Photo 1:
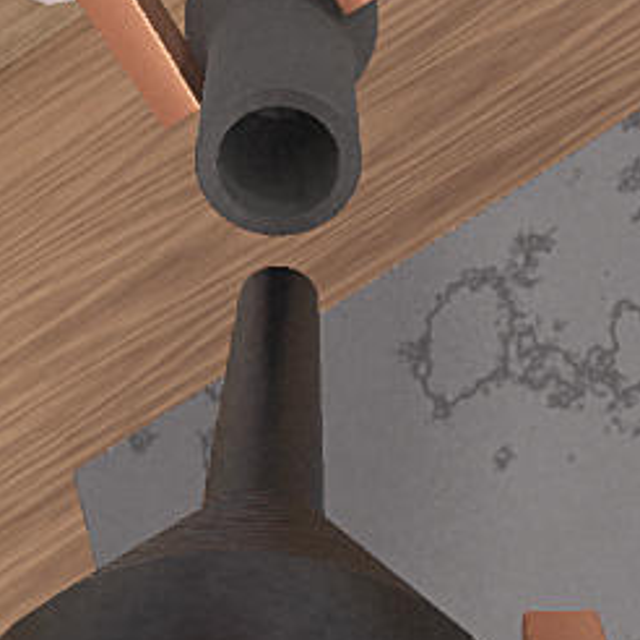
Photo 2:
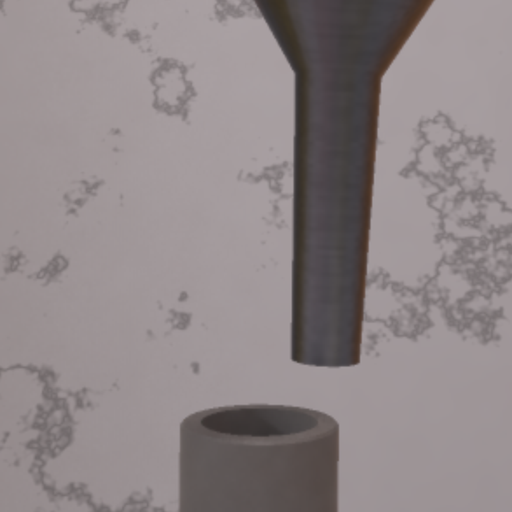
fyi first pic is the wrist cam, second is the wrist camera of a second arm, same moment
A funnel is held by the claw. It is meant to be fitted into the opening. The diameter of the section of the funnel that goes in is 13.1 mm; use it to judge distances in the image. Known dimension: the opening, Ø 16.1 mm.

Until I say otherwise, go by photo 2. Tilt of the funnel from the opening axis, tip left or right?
left
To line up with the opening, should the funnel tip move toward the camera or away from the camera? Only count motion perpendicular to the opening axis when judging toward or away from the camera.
toward
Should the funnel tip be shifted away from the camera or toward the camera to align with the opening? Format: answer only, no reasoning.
toward
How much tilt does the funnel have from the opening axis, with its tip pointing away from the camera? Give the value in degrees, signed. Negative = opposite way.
1
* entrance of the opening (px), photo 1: [278, 162]
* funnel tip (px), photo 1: [278, 301]
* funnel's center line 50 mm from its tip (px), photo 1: [257, 591]
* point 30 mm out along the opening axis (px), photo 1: [275, 289]
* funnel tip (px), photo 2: [325, 360]
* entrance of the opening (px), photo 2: [259, 421]
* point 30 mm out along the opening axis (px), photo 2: [262, 203]
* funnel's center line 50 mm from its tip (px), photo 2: [340, 28]
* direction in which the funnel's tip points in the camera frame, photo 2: [-0.05, 1.00, 0.02]
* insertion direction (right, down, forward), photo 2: [-0.01, 1.00, 0.01]
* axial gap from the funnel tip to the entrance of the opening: 6.1 mm
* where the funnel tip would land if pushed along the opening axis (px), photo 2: [324, 400]
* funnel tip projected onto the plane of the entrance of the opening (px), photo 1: [279, 275]
